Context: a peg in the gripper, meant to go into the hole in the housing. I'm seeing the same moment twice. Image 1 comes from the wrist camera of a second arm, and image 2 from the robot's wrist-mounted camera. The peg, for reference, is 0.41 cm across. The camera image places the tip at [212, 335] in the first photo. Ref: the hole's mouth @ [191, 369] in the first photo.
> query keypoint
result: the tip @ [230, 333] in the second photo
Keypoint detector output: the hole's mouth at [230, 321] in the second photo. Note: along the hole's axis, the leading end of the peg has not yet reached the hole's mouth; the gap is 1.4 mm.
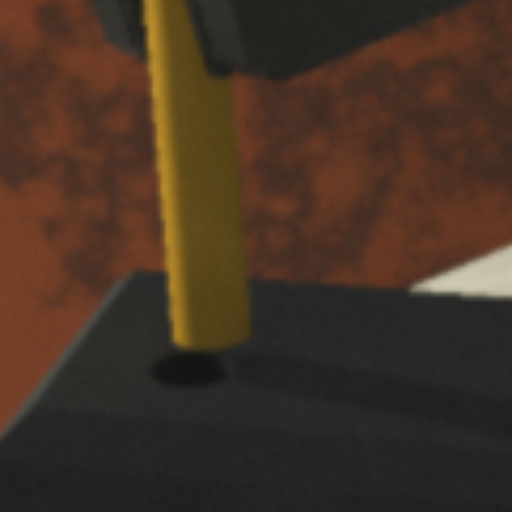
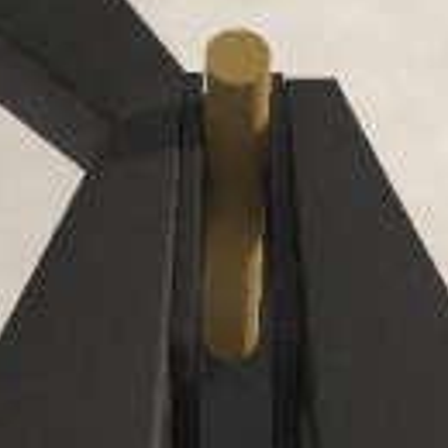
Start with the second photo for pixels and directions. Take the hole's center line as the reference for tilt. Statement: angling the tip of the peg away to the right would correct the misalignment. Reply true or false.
true

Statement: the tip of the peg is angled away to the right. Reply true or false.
false

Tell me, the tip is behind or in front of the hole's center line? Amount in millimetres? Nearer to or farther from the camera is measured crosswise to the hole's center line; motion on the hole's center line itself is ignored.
In front, 1.6 mm

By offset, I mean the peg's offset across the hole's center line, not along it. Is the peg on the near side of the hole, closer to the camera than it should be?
Yes

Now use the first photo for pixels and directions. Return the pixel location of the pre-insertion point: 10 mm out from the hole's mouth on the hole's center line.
[189, 187]

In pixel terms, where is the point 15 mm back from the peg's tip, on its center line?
[190, 54]

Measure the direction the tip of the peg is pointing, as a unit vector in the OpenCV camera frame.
[0.06, 0.97, 0.22]

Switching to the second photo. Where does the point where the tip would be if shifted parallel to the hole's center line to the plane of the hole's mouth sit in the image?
[232, 342]

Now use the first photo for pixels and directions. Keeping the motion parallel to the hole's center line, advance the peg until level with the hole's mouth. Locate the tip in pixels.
[212, 359]

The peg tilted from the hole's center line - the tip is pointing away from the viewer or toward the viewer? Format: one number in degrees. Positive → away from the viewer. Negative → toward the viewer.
-4

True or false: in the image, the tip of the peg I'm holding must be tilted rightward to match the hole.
False

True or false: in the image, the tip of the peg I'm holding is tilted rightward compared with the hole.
True
